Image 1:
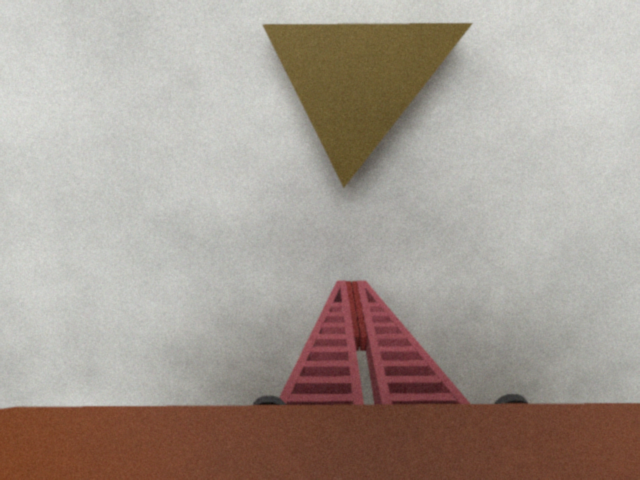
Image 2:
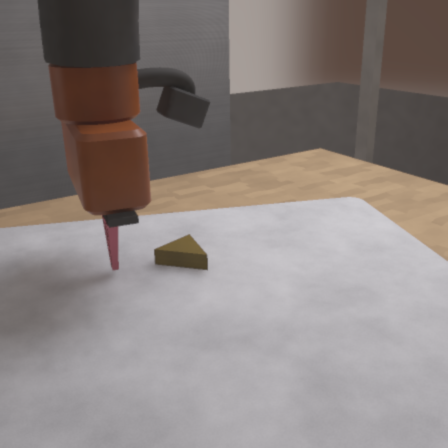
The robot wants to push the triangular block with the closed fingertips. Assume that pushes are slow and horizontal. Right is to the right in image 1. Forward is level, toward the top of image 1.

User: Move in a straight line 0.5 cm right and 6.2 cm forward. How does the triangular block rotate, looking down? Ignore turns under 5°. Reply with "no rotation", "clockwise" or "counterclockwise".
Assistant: no rotation

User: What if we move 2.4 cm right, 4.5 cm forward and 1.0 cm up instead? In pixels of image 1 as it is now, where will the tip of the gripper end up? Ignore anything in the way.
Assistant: (458, 143)

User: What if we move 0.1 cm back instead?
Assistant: (351, 290)
